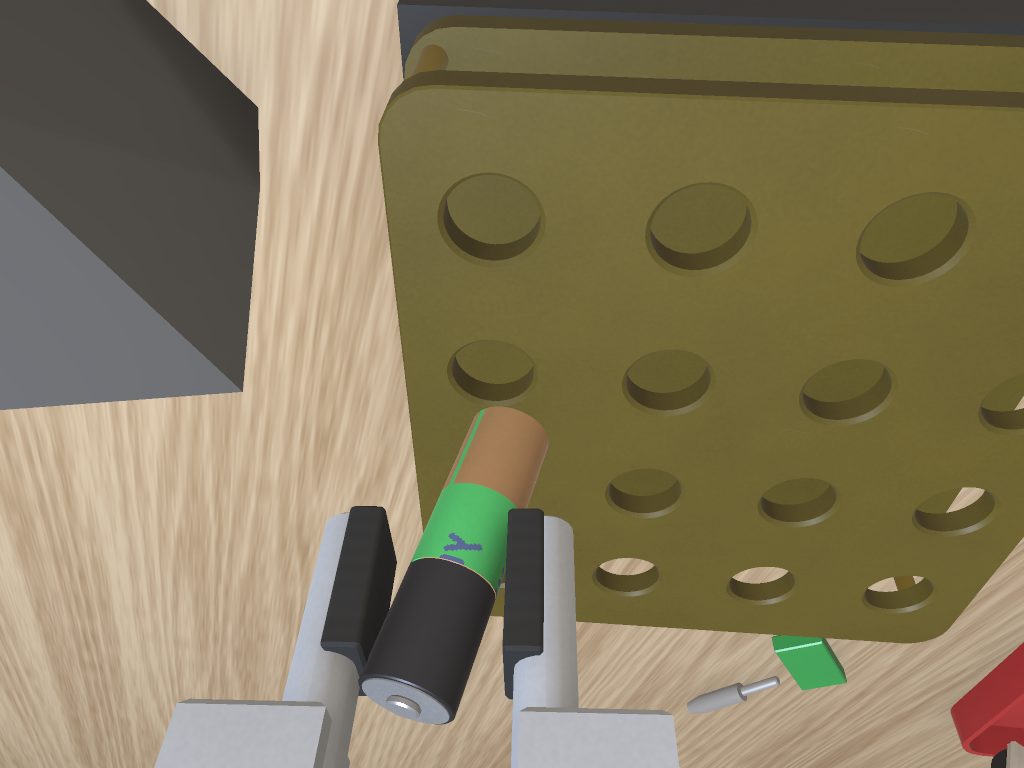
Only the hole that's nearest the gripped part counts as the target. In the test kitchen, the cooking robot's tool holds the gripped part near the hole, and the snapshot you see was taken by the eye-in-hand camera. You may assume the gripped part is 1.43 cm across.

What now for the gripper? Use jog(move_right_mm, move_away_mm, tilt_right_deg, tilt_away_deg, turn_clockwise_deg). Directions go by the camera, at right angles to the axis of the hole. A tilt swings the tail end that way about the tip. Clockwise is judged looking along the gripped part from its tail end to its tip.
jog(-4.6, 0.2, 13, -5, 0)
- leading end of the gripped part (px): (511, 432)
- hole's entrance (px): (492, 374)
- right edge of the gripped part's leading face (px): (549, 443)
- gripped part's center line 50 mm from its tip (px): (405, 702)
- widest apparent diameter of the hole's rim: 82 px
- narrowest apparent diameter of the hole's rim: 60 px
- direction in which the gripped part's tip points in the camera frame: [0.29, -0.70, 0.65]
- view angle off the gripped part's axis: 53°
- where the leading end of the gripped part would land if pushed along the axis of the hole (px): (516, 376)
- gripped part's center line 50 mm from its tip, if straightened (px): (485, 708)
